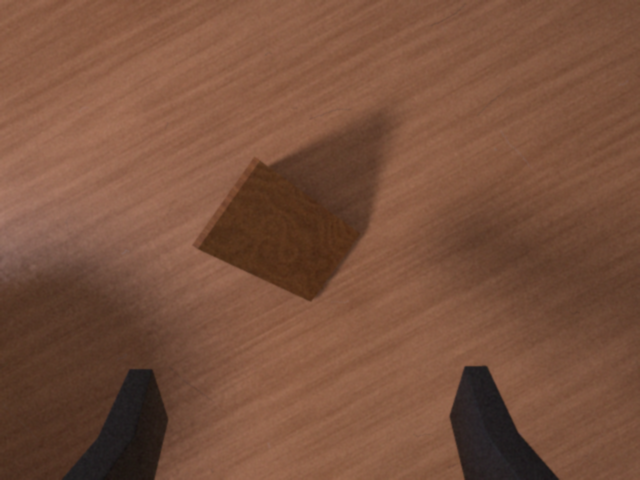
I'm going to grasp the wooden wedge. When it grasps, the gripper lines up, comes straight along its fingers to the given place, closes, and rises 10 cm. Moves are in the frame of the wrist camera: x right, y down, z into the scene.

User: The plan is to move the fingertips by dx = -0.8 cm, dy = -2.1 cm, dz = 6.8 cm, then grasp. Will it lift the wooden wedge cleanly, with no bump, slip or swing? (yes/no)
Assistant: no
